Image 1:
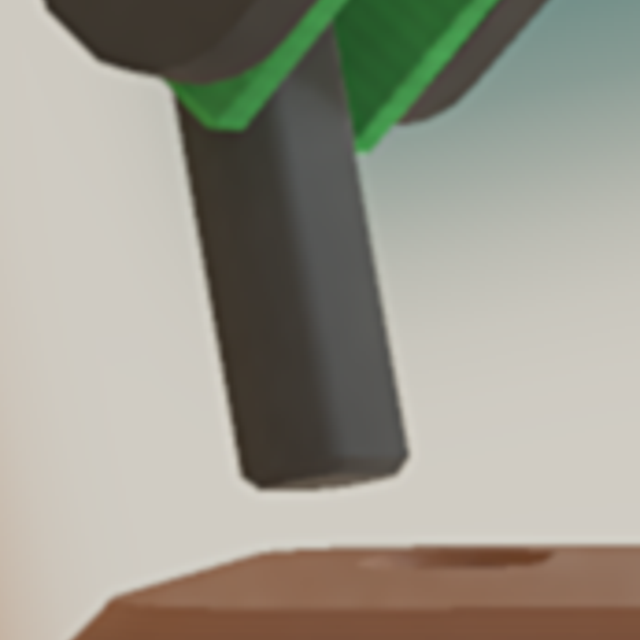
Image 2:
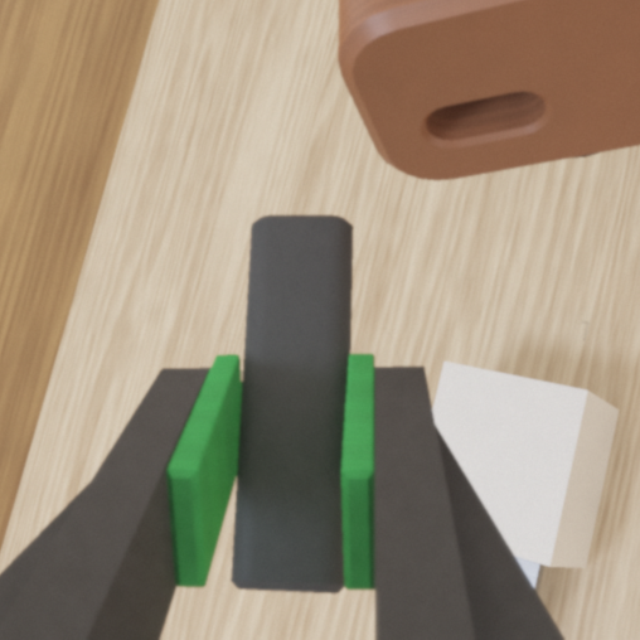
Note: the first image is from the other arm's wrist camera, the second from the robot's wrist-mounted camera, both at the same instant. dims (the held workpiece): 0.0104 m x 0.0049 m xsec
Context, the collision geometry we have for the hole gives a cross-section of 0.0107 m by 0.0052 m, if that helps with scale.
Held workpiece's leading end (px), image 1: (330, 483)
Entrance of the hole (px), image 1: (459, 558)
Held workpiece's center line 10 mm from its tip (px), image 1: (287, 246)
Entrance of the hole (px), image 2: (485, 121)
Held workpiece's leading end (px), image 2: (302, 221)
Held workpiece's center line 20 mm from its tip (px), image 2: (294, 416)
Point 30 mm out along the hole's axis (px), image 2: (512, 434)
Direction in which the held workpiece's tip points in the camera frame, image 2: [0.05, -0.94, 0.33]
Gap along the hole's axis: 2.0 mm
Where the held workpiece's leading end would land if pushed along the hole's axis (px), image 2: (302, 205)
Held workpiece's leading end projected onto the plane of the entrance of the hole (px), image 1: (330, 532)
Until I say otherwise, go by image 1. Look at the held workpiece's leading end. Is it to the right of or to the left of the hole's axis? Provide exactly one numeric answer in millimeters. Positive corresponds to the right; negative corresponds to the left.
-4.8
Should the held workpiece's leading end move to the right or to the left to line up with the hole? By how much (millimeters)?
4.8 mm right
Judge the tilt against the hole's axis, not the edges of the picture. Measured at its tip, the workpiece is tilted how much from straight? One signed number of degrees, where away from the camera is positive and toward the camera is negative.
-6°
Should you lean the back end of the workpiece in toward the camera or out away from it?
toward
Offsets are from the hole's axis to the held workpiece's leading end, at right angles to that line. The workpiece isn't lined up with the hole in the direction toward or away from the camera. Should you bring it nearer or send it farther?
Nearer
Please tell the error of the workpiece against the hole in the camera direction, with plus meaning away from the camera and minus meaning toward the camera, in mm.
+20.9 mm
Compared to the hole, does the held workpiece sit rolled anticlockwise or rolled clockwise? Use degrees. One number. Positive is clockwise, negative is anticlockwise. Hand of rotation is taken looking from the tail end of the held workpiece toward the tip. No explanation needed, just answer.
+15
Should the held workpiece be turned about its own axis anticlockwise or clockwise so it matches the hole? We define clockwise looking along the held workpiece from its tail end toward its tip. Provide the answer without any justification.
Anticlockwise
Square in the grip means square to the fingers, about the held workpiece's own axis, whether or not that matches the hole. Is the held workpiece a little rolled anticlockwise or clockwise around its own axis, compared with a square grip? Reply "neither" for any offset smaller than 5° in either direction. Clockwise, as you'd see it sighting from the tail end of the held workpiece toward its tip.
neither
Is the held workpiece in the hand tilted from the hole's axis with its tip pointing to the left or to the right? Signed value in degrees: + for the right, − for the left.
+10
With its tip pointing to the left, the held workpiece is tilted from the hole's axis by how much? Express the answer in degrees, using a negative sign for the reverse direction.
-10
